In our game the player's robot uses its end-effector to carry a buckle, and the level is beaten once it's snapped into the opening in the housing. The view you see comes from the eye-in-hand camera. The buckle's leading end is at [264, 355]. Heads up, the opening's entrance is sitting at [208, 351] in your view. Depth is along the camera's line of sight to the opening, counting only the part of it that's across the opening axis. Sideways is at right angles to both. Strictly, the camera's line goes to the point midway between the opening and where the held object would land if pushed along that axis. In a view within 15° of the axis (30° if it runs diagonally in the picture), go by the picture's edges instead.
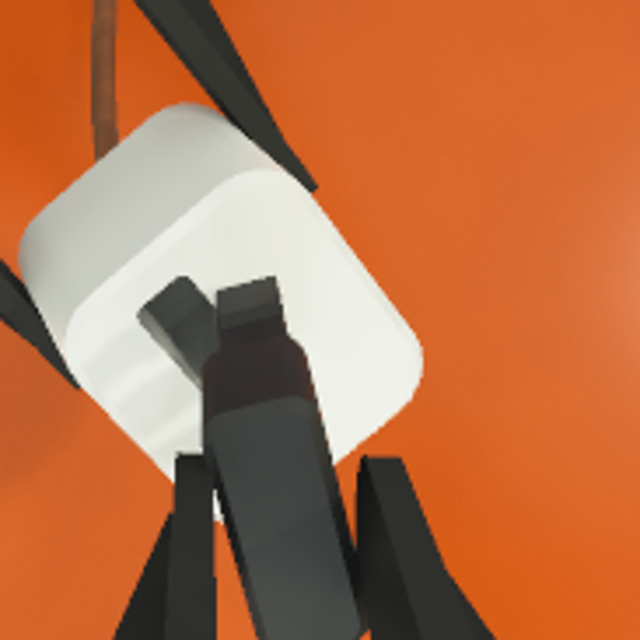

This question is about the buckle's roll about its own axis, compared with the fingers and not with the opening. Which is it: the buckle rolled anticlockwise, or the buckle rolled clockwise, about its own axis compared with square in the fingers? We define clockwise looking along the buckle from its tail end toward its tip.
anticlockwise
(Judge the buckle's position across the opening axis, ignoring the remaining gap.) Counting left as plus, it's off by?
-4.9 mm
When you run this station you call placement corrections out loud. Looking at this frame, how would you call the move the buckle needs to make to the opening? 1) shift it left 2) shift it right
1
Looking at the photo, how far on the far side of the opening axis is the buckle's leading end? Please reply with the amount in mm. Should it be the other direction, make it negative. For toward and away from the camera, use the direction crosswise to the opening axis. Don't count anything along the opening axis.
-0.7
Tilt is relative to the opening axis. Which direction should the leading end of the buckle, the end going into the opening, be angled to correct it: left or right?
left
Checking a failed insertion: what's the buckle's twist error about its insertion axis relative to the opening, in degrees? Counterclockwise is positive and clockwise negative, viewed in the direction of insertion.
-23°
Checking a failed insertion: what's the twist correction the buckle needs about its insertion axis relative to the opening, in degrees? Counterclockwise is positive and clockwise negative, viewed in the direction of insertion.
23°
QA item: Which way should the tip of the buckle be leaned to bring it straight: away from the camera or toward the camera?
The tip should be leaned 15° toward the camera.
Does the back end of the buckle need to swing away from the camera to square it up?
Yes
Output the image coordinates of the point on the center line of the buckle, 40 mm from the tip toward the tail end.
[283, 500]
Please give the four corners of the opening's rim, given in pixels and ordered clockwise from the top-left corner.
[131, 314], [184, 270], [280, 385], [231, 426]
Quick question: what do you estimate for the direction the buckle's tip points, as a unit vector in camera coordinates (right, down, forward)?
[0.01, -0.38, 0.93]
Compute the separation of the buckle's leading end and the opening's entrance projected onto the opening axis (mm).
9.8 mm
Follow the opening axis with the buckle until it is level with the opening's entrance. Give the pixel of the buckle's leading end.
[237, 322]
